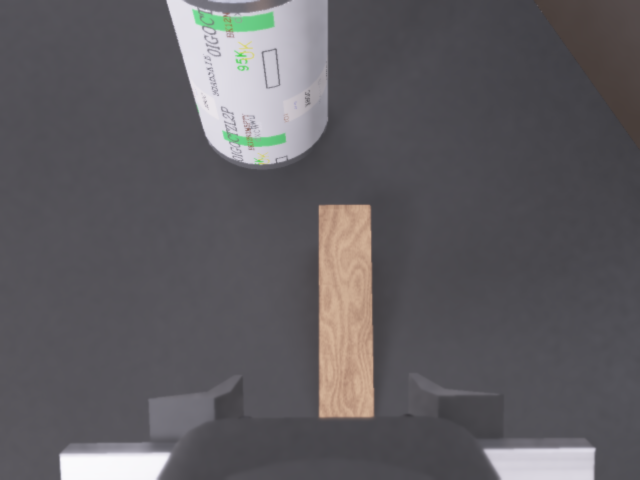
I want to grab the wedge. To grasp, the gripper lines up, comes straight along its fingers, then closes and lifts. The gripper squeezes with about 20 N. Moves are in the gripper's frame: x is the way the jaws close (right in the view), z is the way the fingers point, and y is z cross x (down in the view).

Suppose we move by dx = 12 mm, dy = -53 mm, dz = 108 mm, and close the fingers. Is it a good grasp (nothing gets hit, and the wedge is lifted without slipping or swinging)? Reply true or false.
true
